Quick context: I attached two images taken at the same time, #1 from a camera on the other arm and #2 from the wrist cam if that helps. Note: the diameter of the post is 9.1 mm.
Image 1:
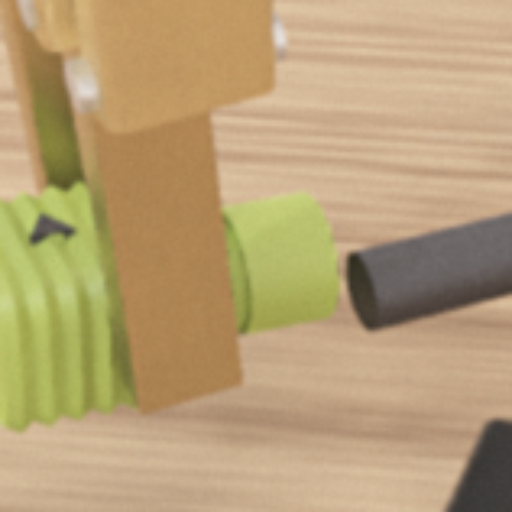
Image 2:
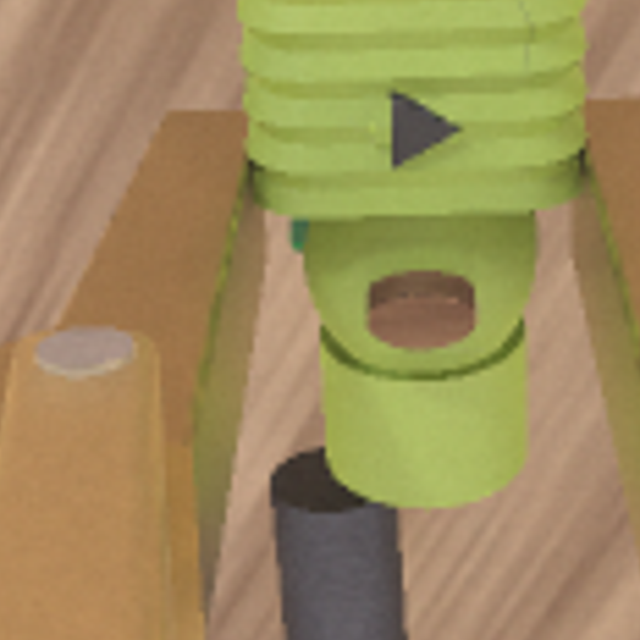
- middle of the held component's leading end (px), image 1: [316, 255]
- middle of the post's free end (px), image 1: [361, 292]
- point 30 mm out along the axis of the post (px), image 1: [96, 359]
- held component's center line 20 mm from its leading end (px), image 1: [141, 288]
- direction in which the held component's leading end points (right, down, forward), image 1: [0.89, -0.21, 0.40]
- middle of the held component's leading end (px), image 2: [426, 453]
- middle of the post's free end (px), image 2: [332, 478]
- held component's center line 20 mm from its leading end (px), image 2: [417, 200]
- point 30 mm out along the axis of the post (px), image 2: [300, 89]
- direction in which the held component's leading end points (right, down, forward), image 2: [0.06, 0.91, 0.41]
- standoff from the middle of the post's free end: 2.4 mm
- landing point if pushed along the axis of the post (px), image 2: [428, 482]
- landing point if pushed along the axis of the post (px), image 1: [336, 250]
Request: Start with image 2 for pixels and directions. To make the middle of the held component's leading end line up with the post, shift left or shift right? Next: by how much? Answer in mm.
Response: 6.8 mm left
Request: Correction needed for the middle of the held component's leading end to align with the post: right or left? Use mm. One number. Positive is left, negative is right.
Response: 6.8
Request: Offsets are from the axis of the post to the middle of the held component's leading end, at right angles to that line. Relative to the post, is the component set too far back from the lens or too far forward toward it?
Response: Too far forward toward the lens, 1.4 mm.
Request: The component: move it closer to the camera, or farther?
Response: Farther
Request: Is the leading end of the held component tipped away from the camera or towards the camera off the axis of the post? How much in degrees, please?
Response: 3 deg away
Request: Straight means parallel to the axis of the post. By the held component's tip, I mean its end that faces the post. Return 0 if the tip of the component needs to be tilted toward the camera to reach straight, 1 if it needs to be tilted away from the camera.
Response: 0
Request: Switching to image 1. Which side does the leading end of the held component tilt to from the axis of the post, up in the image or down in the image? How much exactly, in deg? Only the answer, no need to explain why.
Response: 3 deg down
